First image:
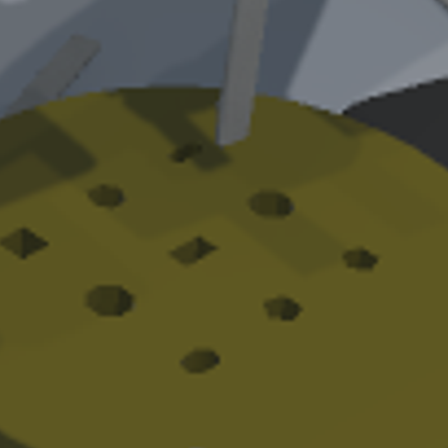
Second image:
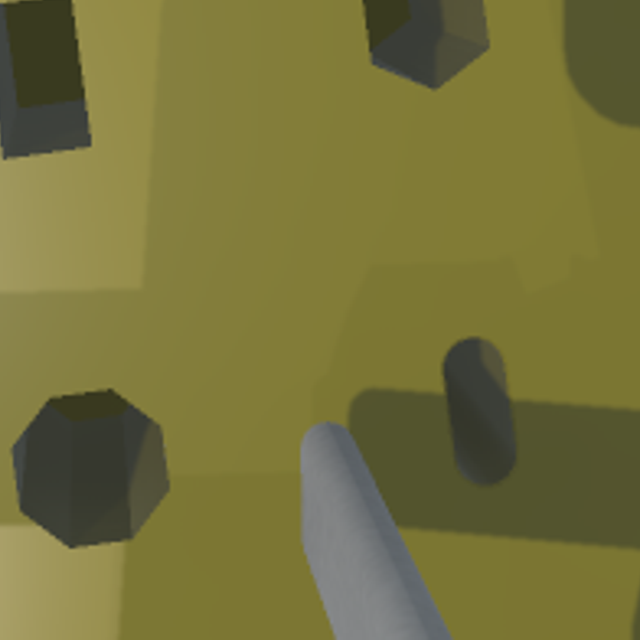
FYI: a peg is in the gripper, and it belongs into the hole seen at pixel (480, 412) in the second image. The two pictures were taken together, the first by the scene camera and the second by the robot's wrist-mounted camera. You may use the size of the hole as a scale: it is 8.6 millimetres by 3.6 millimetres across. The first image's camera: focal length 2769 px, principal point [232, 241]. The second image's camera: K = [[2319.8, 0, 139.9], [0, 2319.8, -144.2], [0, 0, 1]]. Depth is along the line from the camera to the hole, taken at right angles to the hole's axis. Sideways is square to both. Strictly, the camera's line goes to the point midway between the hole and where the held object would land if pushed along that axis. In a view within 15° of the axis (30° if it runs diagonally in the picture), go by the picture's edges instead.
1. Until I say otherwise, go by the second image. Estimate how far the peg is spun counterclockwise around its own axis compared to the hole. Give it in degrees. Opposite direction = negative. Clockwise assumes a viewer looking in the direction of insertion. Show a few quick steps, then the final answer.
Across its tip, its midline runs from [310, 491] to [343, 490]
Matched to the hole, that would run from [310, 493] to [343, 488]
So it's rolled about 7° clockwise
So: -7
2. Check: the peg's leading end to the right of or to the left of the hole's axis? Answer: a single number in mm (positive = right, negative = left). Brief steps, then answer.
Tip at [327, 491], hole at [480, 412]
Gap along the axis ≈ 7.9 mm
Pushed straight in, it lands at [312, 456]
Its miss has a component of 167.0 px left
Scale that way ≈ 17.12 px/mm
Offset = 167.0 / 17.12 = 9.8 mm
So: -9.8
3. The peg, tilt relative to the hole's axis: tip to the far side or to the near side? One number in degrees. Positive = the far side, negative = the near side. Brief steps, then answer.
Tip at [327, 491]
20 mm back along its center line: [381, 619]
If it were straight, that would be at [372, 601]
The difference has a component of 19.4 px to the far side
At about 21.59 px/mm, that's 19.4 / 21.59 = 0.9 mm
Its tail end leans asin(0.9 / 20) = 3° that way, so its tip points to the near side
So: -3
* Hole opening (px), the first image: [185, 151]
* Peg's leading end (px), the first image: [230, 140]
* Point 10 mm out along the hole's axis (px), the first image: [190, 111]
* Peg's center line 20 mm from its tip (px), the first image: [243, 54]
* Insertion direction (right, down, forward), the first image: [-0.10, 0.79, 0.61]
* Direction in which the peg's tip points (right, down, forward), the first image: [-0.12, 0.81, 0.57]
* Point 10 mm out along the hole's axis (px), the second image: [512, 453]
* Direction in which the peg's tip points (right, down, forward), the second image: [-0.04, -0.02, 1.00]
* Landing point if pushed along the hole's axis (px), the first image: [226, 172]
